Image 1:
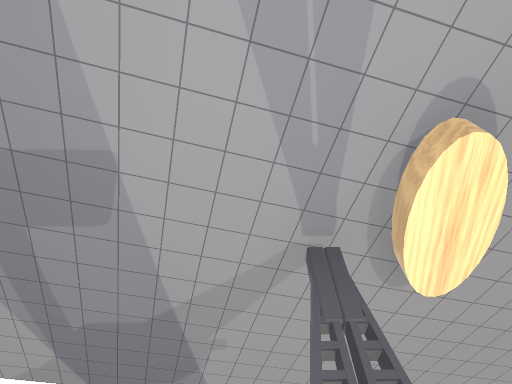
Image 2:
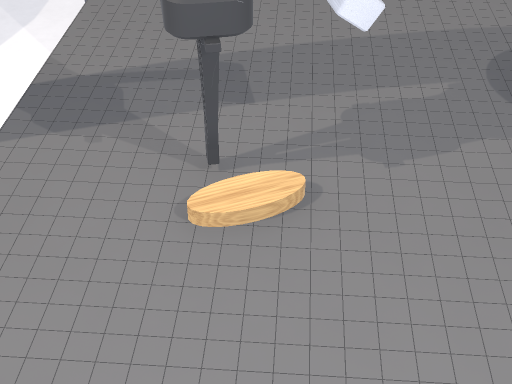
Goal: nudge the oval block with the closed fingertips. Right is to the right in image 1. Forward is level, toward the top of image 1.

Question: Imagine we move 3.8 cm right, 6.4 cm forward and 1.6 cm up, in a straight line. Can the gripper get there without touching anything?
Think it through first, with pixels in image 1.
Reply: Path of the gripper's tip: (322, 253) to (486, 138)
Height above the table: 0.7 cm to 2.3 cm
Nothing is in the way.
Answer: Yes

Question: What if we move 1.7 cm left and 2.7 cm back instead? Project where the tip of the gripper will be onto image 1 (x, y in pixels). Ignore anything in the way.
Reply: (282, 290)
